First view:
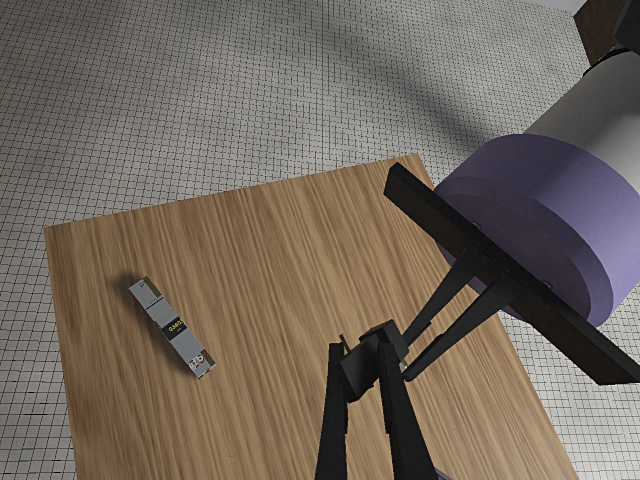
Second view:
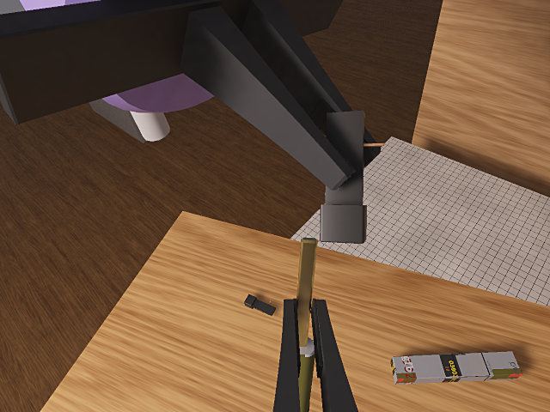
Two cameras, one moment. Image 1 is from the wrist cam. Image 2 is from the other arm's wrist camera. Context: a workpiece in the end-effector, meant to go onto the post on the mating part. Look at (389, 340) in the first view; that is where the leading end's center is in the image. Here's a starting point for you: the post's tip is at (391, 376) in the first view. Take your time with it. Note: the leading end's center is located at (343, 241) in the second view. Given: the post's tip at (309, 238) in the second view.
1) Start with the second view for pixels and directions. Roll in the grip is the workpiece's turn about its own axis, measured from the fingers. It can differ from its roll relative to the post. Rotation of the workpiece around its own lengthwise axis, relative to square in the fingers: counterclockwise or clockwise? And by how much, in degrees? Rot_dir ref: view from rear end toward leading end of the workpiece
Counterclockwise, 30°
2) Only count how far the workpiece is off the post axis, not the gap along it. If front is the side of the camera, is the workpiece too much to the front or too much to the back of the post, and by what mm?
Too much to the front, 6 mm.
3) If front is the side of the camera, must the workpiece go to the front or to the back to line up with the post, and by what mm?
To the back, 6 mm.
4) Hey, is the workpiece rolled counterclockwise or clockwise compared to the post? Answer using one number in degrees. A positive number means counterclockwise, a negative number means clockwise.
-15
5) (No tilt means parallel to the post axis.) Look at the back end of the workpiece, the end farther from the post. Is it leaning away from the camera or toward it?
Away
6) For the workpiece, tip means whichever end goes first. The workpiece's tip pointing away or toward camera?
toward
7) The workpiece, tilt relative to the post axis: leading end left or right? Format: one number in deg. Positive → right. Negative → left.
6
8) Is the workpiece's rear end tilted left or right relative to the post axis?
Left
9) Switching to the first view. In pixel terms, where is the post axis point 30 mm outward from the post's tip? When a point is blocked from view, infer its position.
(388, 384)
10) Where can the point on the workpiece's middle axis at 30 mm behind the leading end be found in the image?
(353, 374)
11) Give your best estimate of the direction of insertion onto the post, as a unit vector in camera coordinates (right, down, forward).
[0.20, 0.25, 0.95]
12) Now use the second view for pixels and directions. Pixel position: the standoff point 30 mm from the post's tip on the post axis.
(318, 142)
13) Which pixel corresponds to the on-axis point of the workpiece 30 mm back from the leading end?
(345, 133)
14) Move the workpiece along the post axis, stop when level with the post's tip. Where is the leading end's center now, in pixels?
(341, 254)
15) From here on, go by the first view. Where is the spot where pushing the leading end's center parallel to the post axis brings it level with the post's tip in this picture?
(390, 340)
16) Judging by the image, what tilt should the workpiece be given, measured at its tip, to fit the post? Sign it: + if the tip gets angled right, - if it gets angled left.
-17°
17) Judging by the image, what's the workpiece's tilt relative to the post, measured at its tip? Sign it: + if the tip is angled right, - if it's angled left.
17°
